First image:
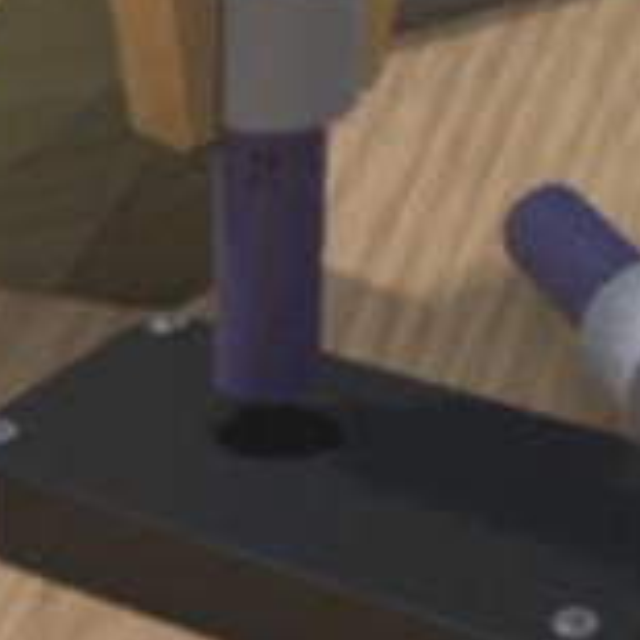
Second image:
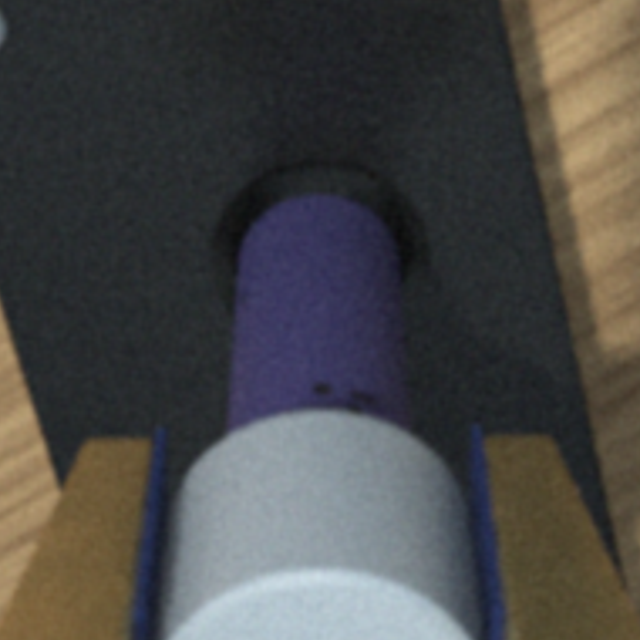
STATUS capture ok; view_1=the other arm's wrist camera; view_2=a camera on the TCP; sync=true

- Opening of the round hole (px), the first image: (280, 422)
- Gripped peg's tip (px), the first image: (267, 378)
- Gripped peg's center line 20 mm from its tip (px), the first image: (270, 213)
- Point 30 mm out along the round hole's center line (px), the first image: (279, 175)
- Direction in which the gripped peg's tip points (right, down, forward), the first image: [0.05, 0.81, 0.59]
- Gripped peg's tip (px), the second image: (319, 266)
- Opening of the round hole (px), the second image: (320, 258)
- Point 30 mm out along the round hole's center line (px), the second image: (312, 486)
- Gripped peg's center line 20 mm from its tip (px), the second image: (319, 416)
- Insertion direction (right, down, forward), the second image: [-0.01, -0.34, 0.94]
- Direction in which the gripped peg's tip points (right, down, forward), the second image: [-0.03, -0.35, 0.94]
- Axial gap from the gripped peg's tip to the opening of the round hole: 4.9 mm
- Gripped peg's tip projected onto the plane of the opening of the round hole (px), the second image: (320, 234)
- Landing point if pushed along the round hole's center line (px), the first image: (268, 416)
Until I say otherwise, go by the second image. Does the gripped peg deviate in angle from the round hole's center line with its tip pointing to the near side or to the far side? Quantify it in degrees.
Near side, 0.5°
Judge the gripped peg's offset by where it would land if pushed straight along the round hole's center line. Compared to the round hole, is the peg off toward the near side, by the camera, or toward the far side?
Toward the near side, 2.1 mm.
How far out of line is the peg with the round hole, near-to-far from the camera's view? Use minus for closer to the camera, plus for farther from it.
-2.1 mm
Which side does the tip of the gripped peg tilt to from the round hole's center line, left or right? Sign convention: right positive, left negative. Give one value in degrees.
-1.1
